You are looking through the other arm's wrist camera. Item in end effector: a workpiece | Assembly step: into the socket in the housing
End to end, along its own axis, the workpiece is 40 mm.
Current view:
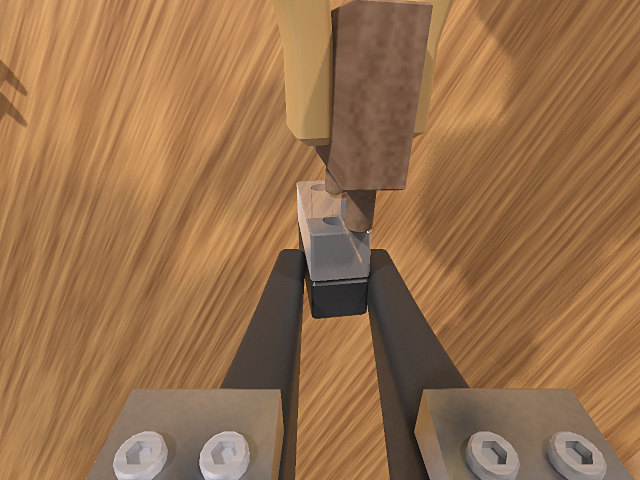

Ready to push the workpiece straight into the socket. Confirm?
Not yet. Swing the workpiece's rear end 2.7° left, pivoting on its leading end. Shift the workpiece 0.43 cm left and 0.71 cm to the far side. Then push it straight in.

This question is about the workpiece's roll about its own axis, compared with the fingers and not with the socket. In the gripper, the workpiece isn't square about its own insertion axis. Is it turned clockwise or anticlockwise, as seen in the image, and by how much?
clockwise, 3.1°

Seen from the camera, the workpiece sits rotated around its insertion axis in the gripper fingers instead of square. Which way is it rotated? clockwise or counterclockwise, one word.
clockwise
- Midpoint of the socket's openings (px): [328, 201]
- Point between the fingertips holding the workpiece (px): [353, 137]
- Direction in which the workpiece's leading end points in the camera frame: [-0.04, 0.89, 0.45]
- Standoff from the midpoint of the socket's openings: 0.12 cm
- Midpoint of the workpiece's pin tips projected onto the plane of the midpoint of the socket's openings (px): [345, 212]
